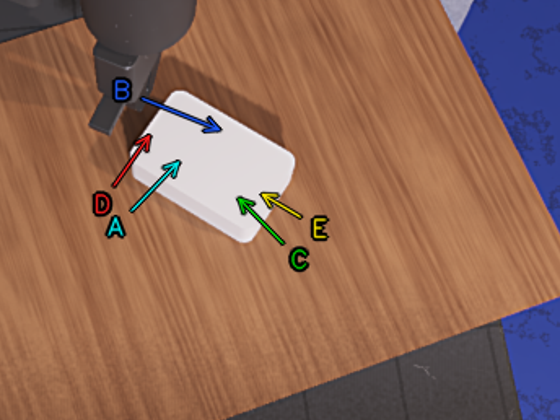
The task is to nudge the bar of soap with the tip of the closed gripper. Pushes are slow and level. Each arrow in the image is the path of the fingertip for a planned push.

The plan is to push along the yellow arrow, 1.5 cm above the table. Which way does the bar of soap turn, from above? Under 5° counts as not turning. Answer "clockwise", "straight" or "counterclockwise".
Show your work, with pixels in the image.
The push goes from (300, 216) to (262, 194).
In the image, it goes mostly left.
The center of mass is at (211, 165).
The push's line passes through the center of mass.
Pushing left, through the center of mass, slides it with almost no turn.
Answer: straight
